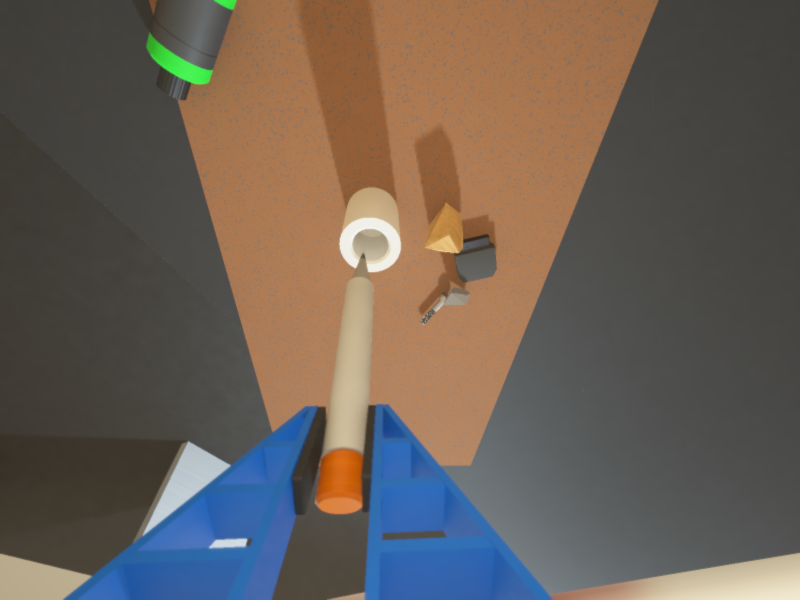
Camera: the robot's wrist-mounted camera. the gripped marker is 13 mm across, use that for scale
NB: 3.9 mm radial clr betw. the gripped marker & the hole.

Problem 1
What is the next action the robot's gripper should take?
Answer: Move the gripped marker 4 mm right. Then push it straight in.
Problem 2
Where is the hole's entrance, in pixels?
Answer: x=370, y=246
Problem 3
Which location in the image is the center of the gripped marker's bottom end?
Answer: x=363, y=253
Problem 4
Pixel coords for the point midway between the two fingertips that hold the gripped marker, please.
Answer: x=347, y=419
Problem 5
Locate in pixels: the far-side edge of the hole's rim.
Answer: x=369, y=262
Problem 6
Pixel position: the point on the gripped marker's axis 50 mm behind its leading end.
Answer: x=357, y=314
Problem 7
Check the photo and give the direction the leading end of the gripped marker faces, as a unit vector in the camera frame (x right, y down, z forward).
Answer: [-0.04, -0.64, 0.77]
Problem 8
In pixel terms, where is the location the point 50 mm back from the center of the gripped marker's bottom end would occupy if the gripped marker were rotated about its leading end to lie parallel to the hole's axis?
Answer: x=357, y=312
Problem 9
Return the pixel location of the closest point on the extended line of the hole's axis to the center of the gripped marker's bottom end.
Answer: x=369, y=253
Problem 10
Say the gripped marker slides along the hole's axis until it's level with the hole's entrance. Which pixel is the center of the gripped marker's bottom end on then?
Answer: x=364, y=246
